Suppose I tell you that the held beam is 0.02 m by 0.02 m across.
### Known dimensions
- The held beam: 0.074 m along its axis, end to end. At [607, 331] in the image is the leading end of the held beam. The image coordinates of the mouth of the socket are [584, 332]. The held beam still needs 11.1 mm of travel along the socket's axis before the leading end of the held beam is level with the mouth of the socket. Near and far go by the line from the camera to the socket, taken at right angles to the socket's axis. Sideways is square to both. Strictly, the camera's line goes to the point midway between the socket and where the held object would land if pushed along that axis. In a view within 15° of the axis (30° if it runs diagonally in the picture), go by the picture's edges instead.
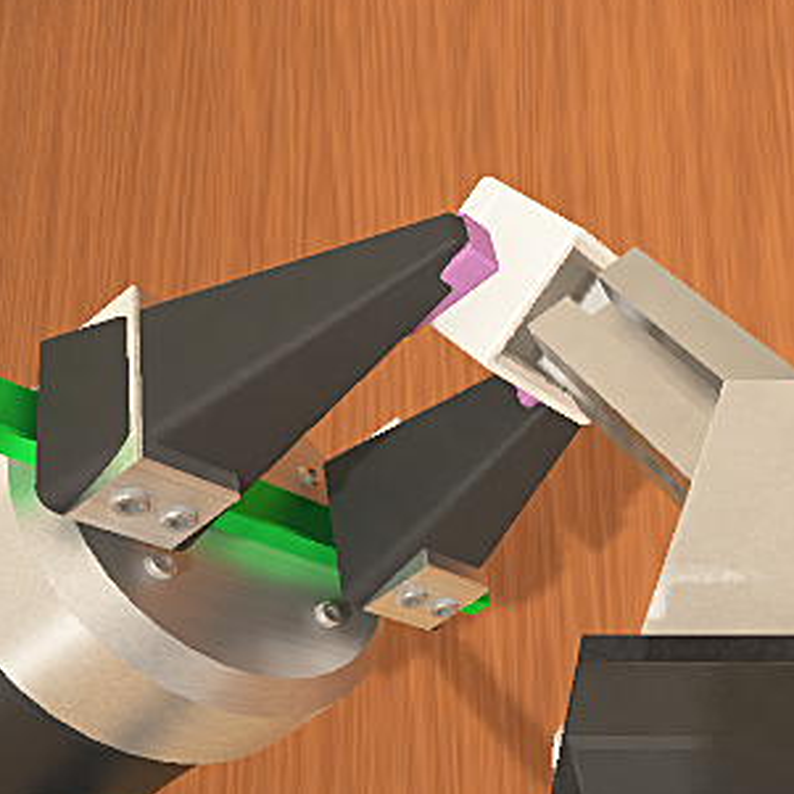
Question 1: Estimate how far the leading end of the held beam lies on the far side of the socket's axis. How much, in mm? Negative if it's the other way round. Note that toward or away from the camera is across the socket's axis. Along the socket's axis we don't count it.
-6
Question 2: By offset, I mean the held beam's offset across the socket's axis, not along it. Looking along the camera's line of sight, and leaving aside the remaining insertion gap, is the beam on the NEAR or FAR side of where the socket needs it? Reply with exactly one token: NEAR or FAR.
NEAR
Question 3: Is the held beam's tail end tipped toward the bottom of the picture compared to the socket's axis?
yes
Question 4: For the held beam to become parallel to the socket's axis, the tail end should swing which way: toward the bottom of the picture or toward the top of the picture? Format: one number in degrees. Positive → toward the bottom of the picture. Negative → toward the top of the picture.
-6
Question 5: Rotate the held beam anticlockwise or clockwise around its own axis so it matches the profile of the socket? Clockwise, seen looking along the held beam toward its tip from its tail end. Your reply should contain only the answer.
anticlockwise
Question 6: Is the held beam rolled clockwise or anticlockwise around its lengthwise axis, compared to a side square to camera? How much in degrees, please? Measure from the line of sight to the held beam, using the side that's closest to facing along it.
15° clockwise
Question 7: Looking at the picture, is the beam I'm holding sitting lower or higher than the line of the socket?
higher
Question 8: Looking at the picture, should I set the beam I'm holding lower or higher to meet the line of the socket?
lower
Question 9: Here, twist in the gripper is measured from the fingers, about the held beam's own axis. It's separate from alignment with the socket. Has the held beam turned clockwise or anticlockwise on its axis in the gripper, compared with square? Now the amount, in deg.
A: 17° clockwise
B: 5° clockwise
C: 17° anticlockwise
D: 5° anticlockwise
C
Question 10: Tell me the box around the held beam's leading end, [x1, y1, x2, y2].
[526, 245, 679, 411]
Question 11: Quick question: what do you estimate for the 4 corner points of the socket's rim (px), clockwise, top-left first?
[580, 250], [655, 310], [587, 408], [505, 357]
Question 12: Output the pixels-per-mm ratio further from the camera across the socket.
4.7
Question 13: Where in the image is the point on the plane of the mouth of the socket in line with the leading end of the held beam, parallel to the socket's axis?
[567, 305]
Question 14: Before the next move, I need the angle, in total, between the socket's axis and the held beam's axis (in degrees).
6
